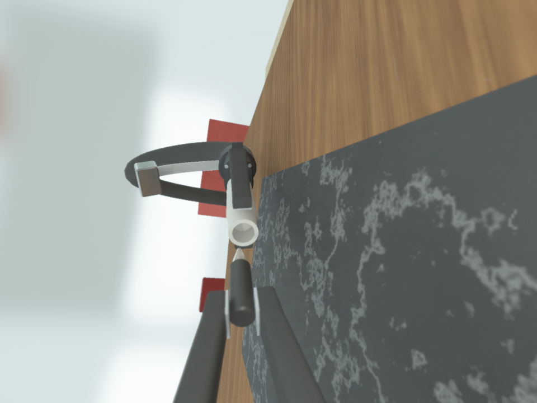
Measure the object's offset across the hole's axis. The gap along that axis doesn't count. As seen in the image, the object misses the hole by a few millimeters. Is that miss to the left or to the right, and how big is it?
To the left, 4.1 mm
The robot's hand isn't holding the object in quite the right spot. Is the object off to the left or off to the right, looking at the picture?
It's off to the left.
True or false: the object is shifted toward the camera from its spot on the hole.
True
